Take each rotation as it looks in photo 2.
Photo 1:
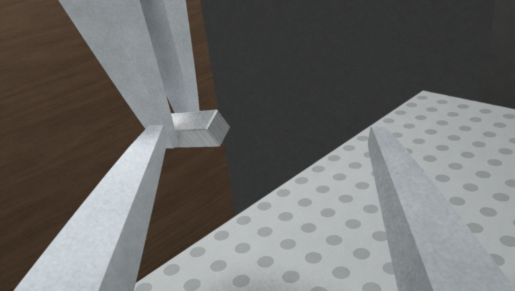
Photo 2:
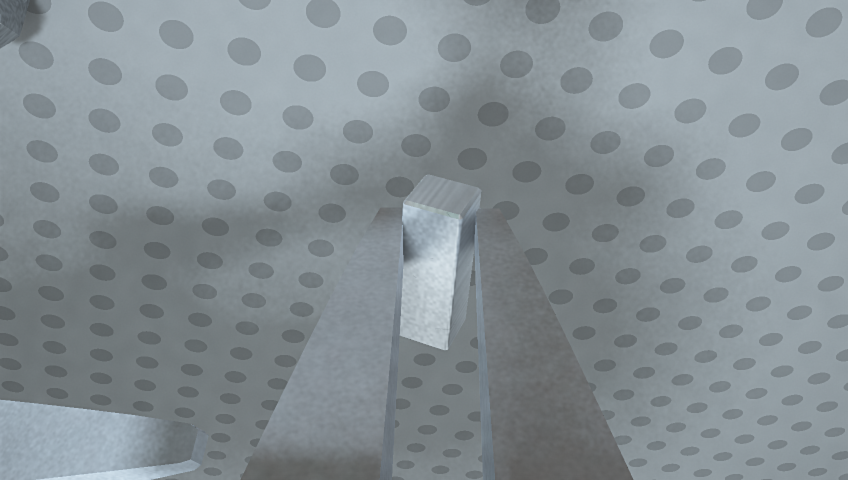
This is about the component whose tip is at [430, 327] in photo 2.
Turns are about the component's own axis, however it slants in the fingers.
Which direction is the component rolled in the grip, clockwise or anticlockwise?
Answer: clockwise
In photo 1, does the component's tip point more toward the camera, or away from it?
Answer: toward
